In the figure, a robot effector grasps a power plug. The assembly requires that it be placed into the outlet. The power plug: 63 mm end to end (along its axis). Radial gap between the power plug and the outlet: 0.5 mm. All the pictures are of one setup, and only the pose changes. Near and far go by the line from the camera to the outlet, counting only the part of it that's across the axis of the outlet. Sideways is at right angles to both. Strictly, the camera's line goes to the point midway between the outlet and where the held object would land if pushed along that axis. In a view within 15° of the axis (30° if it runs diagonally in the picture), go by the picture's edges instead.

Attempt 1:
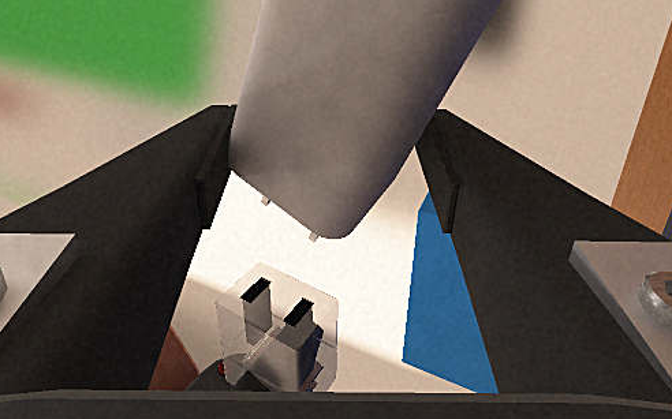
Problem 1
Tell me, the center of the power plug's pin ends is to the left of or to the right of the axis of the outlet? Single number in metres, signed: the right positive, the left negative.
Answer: +0.0048
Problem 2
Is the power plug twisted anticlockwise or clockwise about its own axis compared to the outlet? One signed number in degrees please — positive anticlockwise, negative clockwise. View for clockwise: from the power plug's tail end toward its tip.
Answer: +1.3
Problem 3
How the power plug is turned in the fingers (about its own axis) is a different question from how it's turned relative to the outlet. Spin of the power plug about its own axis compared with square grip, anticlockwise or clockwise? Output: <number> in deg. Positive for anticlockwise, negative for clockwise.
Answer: -32.2
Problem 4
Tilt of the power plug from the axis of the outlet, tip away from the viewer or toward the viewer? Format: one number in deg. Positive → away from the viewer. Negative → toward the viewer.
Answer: +15.7
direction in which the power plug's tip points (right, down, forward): [-0.31, 0.73, 0.61]

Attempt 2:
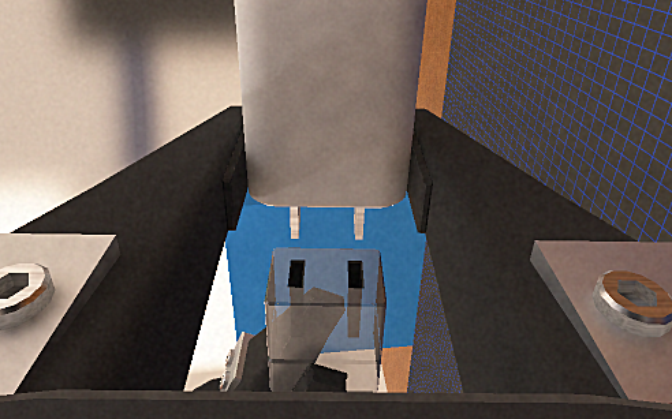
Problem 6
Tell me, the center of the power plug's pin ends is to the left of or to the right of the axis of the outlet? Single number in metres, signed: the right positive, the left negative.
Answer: 0.0000
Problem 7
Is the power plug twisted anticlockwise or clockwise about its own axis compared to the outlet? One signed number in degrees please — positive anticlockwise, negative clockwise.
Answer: 0.0
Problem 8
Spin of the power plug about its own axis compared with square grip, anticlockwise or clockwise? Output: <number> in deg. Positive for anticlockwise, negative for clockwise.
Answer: 0.0
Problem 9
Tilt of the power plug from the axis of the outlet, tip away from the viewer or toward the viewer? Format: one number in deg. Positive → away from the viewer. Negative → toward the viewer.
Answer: 0.0
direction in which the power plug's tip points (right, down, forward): [-0.02, 0.90, 0.45]

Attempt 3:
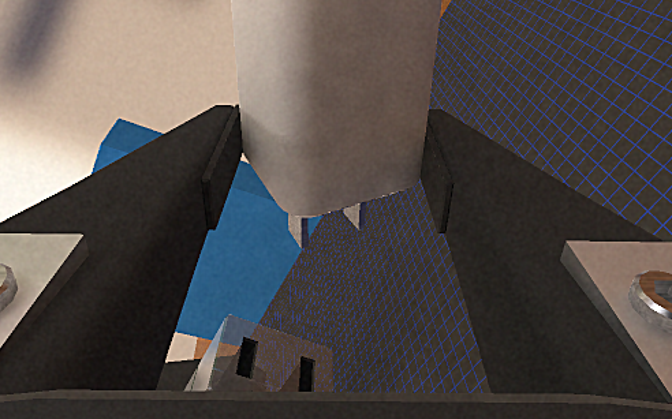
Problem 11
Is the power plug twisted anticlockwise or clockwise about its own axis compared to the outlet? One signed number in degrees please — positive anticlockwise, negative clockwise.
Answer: +27.4
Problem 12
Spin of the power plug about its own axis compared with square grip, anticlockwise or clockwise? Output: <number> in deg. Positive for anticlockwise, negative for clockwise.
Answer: +27.4
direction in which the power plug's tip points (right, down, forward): [-0.02, 0.90, 0.45]

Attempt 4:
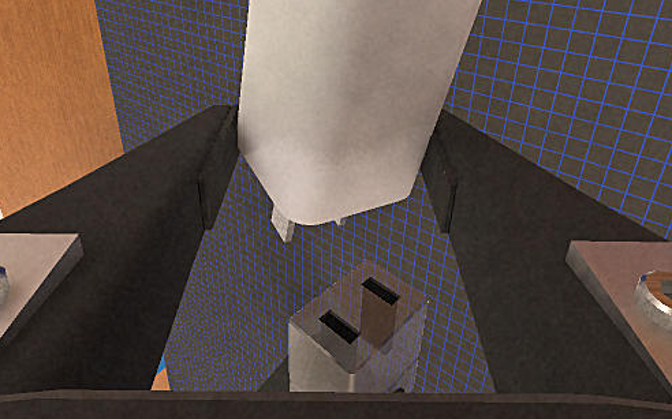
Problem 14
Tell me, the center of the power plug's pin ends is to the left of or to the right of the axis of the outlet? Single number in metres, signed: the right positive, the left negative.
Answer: -0.0116
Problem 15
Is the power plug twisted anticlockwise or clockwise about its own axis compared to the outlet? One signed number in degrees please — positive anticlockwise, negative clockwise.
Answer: -15.0
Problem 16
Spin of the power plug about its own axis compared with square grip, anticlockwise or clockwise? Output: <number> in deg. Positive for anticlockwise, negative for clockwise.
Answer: +31.2
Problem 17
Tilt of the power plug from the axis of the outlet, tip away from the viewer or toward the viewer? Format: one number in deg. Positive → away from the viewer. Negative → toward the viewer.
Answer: +6.7
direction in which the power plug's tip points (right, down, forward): [-0.19, 0.83, 0.53]

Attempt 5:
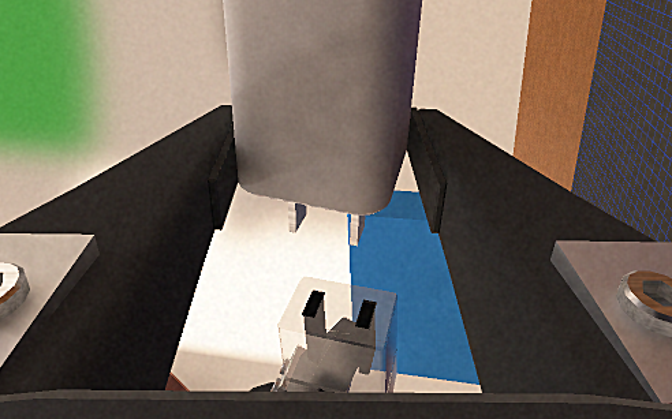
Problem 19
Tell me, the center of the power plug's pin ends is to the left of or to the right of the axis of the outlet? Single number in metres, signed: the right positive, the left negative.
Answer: -0.0017
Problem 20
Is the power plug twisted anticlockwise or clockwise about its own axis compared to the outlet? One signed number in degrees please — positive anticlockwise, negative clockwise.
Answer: +0.2
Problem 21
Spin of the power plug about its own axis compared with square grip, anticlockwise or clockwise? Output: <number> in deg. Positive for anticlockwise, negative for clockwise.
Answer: -16.8
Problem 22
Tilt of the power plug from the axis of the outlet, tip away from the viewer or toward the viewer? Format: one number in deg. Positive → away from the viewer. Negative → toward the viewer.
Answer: +1.9
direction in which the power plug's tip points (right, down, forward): [-0.02, 0.90, 0.45]

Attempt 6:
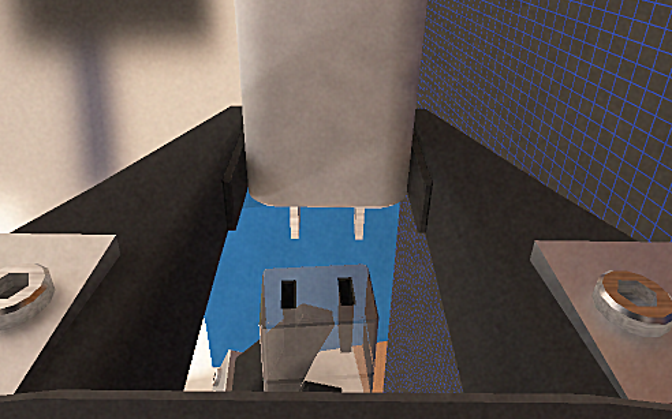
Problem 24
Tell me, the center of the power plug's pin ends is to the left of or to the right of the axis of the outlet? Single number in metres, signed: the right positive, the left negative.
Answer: +0.0018
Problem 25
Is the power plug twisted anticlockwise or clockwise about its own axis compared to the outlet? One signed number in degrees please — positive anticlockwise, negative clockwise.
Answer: -4.8
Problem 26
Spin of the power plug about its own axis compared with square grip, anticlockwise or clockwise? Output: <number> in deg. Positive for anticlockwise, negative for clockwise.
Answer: 0.0
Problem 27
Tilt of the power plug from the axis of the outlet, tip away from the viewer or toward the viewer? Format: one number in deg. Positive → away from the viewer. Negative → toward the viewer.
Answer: 0.0
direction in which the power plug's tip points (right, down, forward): [-0.02, 0.90, 0.45]

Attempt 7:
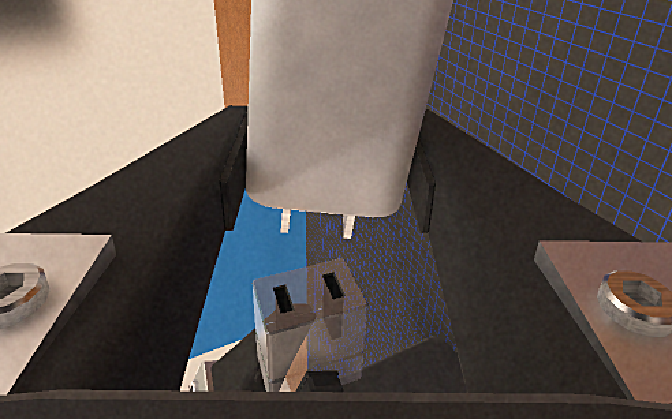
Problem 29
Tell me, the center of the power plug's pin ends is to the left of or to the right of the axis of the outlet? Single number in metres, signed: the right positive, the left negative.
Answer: +0.0014
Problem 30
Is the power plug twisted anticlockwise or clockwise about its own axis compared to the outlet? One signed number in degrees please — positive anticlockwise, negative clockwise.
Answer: -20.1
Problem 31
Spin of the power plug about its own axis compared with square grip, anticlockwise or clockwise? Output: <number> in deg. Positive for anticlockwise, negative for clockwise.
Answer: -0.2
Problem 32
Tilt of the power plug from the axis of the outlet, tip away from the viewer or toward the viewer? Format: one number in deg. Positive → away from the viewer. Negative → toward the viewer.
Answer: +2.8
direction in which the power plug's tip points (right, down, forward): [-0.12, 0.85, 0.51]

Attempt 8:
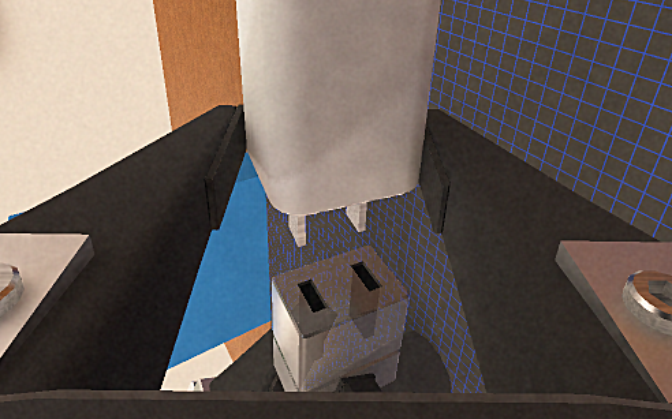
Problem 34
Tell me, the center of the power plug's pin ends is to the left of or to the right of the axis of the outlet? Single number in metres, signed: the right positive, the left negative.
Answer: -0.0034
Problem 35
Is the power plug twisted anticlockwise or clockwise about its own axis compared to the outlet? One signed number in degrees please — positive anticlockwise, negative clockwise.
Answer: -5.7
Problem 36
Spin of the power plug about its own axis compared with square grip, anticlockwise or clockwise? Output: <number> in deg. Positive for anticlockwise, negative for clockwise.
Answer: +21.2
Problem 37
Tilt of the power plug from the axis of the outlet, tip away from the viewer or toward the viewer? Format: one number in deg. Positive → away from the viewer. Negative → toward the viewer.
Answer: -1.3
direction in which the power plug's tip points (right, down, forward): [-0.02, 0.90, 0.45]
